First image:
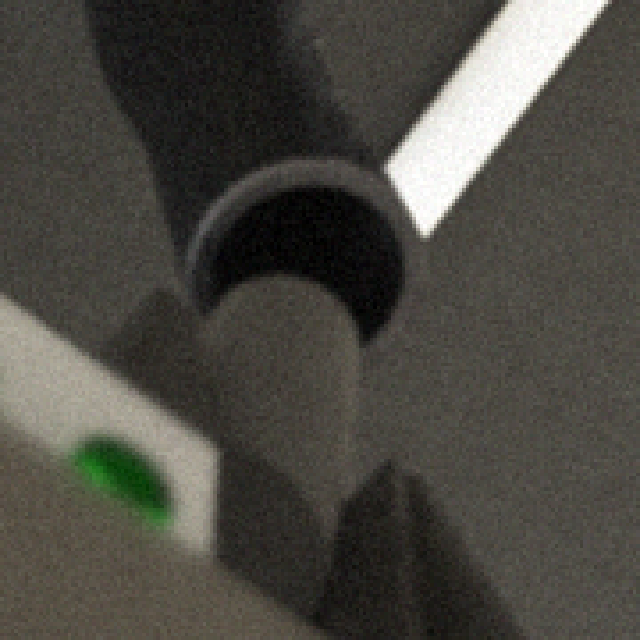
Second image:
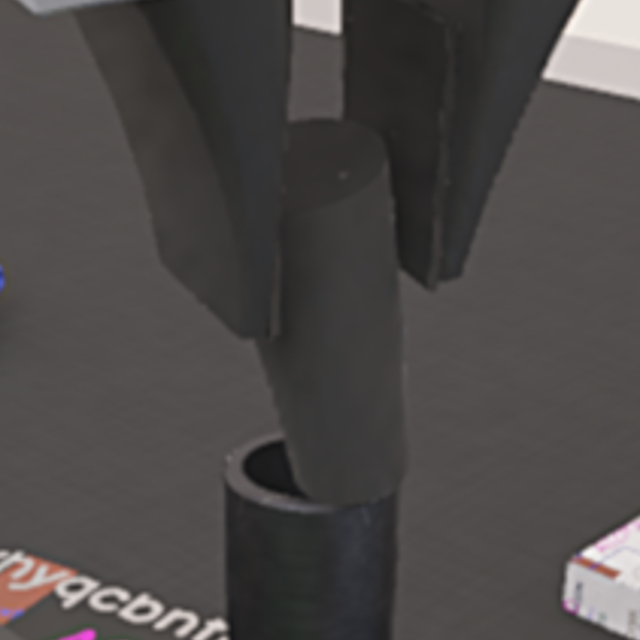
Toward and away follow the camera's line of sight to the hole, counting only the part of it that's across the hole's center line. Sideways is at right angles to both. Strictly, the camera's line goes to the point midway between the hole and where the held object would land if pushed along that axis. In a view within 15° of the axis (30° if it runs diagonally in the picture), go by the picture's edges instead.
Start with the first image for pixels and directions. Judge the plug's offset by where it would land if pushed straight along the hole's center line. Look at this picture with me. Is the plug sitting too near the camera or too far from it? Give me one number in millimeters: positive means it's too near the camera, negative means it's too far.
-3.7 mm
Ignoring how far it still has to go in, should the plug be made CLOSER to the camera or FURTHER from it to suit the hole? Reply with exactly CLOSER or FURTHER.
CLOSER
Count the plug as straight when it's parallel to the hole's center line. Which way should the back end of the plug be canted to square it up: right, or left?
It should be canted right.
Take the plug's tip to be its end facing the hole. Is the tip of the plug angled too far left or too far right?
Too far right
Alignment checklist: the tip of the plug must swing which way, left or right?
left
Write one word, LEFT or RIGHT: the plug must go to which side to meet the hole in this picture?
RIGHT
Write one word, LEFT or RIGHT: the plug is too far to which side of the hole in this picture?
LEFT
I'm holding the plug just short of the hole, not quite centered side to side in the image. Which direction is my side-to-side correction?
Rightward.
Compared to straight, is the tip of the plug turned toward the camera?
No
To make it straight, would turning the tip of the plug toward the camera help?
Yes
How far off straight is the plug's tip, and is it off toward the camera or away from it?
10°, away from the camera
